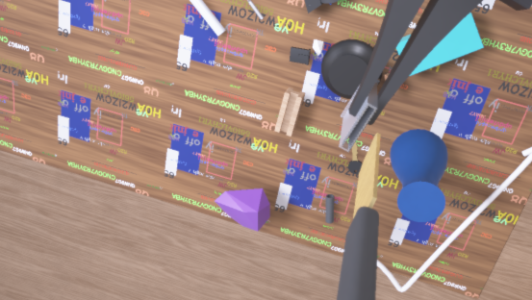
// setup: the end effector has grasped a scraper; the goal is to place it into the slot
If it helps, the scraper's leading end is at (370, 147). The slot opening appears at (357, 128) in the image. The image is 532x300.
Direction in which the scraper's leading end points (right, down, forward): [0.14, -0.37, 0.92]
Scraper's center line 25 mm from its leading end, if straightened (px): (370, 169)
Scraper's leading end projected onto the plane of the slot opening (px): (370, 146)
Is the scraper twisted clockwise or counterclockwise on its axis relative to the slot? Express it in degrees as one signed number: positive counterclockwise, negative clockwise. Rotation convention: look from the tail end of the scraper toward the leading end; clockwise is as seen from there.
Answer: 9
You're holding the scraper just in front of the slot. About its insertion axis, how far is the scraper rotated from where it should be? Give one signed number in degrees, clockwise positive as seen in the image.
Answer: -9°
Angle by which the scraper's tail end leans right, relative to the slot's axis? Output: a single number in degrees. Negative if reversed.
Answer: -2
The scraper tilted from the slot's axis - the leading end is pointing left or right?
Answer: Right
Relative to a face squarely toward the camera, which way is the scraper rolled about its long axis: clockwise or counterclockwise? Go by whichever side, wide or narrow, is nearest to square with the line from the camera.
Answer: Clockwise
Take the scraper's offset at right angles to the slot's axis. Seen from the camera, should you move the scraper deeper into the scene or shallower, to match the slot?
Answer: Shallower
